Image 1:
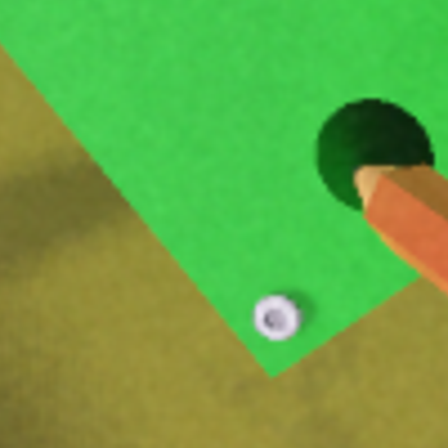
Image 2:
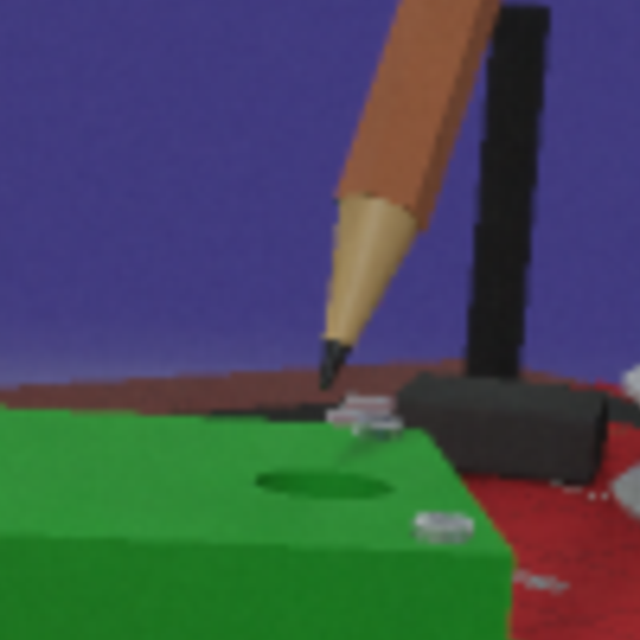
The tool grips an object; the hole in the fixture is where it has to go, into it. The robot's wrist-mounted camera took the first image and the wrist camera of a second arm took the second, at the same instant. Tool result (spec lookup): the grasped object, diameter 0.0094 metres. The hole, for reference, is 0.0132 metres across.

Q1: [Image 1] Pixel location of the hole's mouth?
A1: (374, 156)

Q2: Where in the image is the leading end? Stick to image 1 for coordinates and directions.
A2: (356, 169)

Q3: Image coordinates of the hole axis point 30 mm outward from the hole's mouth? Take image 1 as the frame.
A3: (306, 228)

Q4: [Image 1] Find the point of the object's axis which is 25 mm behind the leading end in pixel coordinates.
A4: (430, 222)

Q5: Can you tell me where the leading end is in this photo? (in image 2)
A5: (323, 388)

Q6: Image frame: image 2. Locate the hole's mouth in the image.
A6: (324, 484)

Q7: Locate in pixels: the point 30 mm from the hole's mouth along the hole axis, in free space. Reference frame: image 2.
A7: (345, 163)

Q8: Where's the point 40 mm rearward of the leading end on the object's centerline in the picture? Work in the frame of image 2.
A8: (445, 17)

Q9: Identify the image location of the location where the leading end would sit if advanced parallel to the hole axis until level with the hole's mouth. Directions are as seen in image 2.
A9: (317, 482)

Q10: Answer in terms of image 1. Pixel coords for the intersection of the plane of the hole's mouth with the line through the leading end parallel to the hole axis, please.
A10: (375, 149)

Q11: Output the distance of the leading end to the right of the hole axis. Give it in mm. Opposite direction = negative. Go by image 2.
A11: -0.6

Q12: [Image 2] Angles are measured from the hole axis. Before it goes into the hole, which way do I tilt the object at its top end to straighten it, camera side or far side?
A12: Camera side

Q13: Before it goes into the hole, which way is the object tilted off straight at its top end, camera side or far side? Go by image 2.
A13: Far side

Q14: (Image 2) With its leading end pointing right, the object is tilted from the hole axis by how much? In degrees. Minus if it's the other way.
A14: -13.8

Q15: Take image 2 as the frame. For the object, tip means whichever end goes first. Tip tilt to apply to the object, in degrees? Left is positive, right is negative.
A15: -13.8°

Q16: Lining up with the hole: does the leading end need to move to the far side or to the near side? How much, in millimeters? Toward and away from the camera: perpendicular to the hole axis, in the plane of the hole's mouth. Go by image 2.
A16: Near side, 0.5 mm
